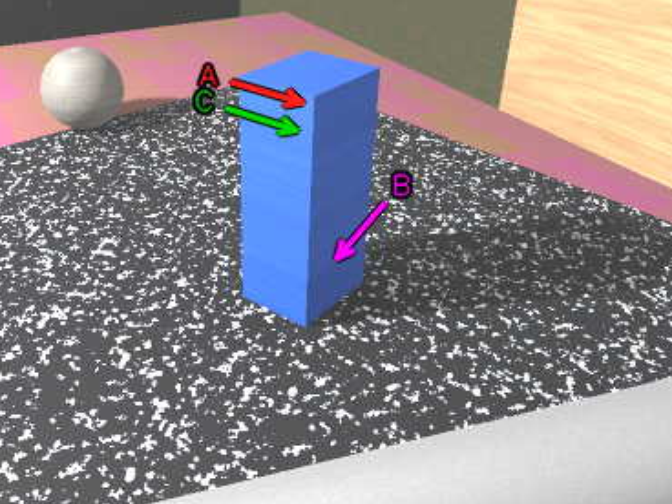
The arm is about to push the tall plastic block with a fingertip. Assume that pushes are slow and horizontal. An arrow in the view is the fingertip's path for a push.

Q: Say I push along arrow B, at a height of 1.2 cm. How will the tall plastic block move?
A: It slides, and turns clockwise by about 25° (seen from above).
